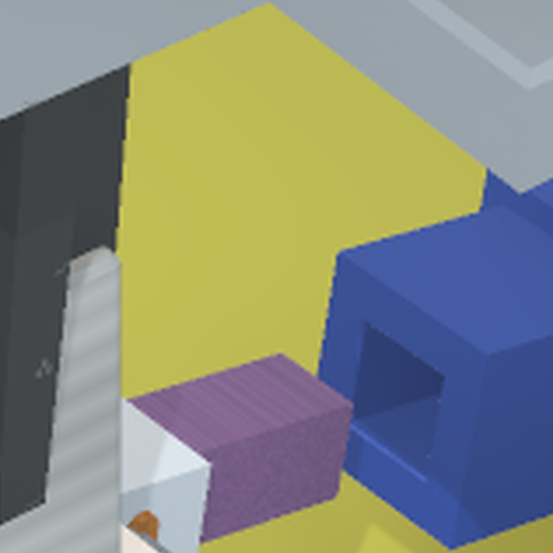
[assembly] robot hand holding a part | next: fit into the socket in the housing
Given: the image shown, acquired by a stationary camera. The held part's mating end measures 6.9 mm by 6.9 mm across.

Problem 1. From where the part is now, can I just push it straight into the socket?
Yes. It's lined up and straight, so slide it straight in.
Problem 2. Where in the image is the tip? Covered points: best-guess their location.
(312, 424)
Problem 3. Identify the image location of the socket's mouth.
(393, 400)
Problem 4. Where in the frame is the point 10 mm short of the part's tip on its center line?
(188, 463)
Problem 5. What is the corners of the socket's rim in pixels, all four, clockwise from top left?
(364, 322), (442, 377), (423, 478), (347, 422)
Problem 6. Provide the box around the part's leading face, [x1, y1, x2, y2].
[269, 351, 355, 497]
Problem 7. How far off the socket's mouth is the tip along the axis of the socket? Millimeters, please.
6.9 mm
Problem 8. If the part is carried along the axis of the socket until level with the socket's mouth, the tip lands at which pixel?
(394, 398)
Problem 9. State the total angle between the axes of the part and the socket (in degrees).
0.2
